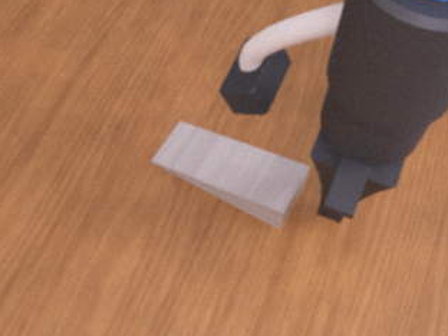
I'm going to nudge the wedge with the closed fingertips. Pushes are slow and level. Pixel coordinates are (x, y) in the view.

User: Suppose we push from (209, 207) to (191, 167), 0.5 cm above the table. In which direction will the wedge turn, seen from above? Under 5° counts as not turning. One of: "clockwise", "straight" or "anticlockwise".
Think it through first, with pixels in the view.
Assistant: In the view, it goes mostly up.
The center of mass is at (244, 176).
The push's line passes left of the center of mass.
Pushing up, left of the center of mass, turns it clockwise.
Answer: clockwise
